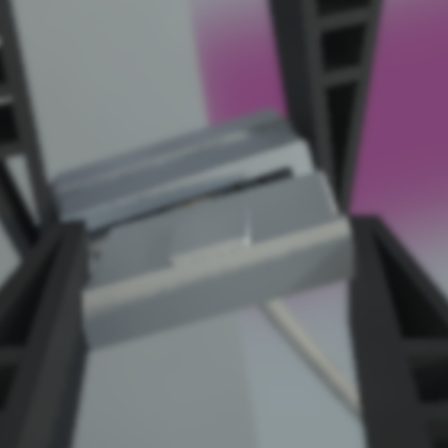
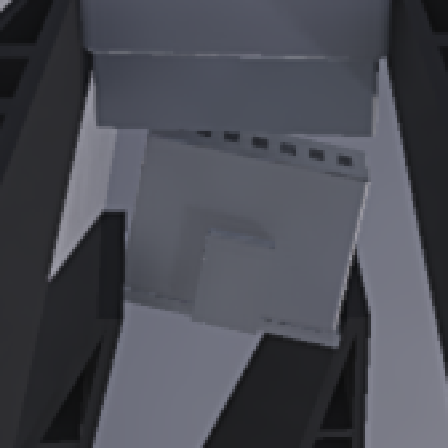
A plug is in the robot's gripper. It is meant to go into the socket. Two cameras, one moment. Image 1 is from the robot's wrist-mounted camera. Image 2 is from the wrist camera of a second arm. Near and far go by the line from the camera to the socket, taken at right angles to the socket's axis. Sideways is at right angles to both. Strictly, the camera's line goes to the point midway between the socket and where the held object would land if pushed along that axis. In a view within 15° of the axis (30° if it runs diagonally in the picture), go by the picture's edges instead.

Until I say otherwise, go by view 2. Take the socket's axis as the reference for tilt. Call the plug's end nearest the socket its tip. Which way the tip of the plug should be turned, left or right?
It should be turned to the left.
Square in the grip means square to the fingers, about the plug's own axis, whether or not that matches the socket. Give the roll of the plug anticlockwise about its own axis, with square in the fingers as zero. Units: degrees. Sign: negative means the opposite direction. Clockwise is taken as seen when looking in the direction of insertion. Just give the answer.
15
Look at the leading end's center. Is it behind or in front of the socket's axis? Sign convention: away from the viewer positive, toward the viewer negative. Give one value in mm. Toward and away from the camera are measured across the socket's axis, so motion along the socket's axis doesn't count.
-0.8
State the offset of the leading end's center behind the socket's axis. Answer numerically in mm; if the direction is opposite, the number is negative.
-0.8
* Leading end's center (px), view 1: (221, 220)
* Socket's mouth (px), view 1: (196, 219)
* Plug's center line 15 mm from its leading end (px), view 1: (220, 253)
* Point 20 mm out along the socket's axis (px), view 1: (218, 260)
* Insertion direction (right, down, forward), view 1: [-0.21, -0.02, 0.98]
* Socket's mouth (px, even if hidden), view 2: (238, 102)
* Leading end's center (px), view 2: (260, 142)
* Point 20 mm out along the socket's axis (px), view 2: (239, 224)
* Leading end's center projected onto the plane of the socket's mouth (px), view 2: (260, 105)
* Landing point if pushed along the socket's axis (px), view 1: (215, 209)
